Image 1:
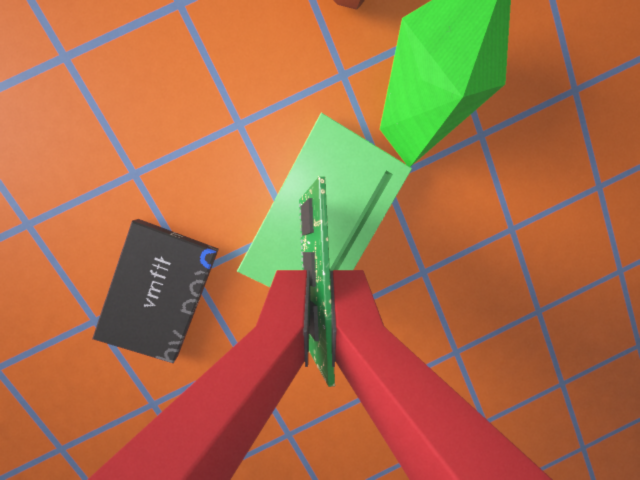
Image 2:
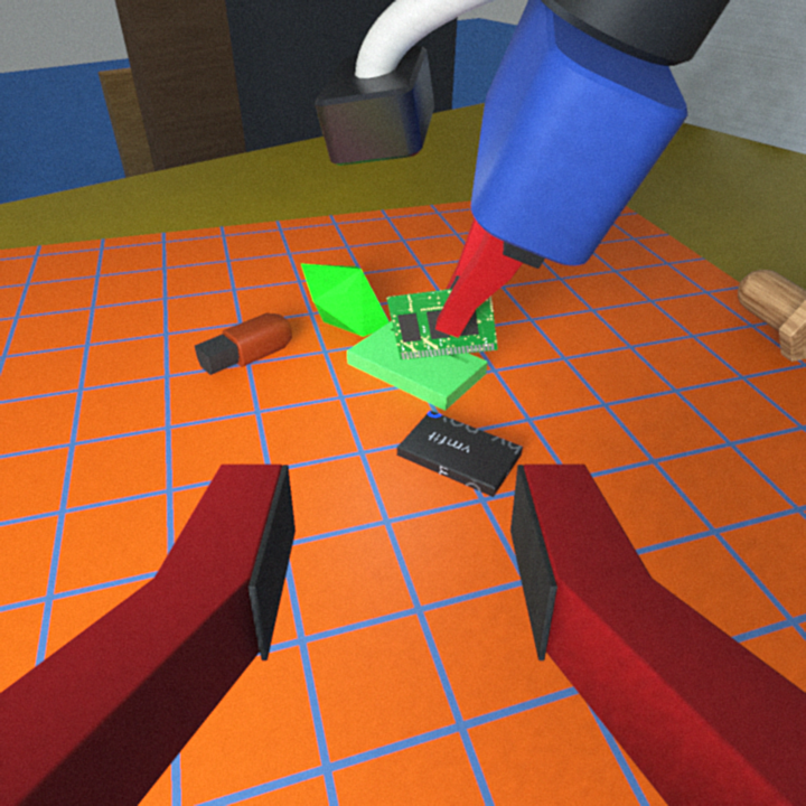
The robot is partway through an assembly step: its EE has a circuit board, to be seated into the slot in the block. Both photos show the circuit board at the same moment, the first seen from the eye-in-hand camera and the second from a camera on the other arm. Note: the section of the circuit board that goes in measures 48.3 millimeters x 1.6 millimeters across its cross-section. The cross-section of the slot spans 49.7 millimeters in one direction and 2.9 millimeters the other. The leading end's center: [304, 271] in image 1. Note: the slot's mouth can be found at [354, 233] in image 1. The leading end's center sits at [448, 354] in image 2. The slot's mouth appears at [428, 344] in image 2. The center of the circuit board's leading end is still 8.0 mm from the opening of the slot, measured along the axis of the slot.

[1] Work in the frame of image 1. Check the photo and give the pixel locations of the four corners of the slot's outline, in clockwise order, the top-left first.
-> [386, 170], [393, 174], [324, 293], [317, 290]
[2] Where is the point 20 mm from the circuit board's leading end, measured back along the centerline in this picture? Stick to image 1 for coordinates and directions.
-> [315, 276]
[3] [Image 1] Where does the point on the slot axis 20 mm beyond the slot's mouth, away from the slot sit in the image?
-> [369, 244]
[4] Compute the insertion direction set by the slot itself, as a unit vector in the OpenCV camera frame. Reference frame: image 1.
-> [-0.11, -0.18, 0.98]
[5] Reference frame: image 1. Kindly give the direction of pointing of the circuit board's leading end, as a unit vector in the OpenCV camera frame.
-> [-0.21, 0.04, 0.98]
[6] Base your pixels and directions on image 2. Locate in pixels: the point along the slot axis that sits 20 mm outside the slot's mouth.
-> [430, 311]
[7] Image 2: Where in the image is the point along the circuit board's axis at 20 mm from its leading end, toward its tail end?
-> [442, 317]
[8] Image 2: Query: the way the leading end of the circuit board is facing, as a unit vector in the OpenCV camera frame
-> [0.19, 0.84, 0.51]
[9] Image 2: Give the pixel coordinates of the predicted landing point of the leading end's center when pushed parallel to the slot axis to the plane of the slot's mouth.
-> [447, 367]
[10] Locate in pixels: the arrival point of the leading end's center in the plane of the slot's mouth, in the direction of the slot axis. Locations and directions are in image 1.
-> [303, 265]
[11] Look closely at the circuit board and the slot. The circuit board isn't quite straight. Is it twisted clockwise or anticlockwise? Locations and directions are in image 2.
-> anticlockwise
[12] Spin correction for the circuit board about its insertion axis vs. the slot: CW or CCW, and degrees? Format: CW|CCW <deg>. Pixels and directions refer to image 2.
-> CW 30
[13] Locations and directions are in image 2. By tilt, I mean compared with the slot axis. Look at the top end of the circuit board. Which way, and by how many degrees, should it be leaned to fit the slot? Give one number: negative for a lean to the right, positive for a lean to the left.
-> -12°
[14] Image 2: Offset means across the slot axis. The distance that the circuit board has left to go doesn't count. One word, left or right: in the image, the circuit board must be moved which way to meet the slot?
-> left
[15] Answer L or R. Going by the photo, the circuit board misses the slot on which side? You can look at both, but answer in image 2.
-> R
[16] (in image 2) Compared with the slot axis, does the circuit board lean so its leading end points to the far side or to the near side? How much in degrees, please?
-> Near side, 7°
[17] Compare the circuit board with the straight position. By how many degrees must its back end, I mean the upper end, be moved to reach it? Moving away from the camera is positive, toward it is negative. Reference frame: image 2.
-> -7°
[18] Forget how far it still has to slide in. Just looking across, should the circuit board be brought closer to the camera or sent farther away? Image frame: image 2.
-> farther away
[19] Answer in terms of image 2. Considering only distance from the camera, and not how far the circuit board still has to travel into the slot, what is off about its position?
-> It is too close to the camera
